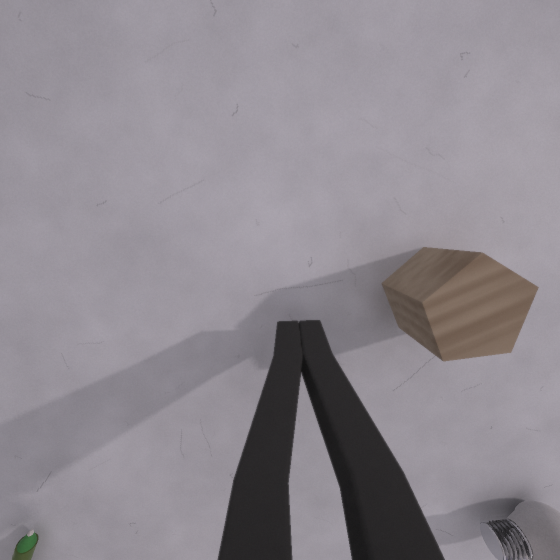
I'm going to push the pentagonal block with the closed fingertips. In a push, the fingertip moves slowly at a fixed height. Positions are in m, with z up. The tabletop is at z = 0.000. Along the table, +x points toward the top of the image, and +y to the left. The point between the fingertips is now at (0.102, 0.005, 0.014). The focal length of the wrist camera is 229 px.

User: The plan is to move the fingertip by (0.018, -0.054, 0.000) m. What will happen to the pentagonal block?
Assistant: It slides, and turns clockwise by about 5° (seen from above).
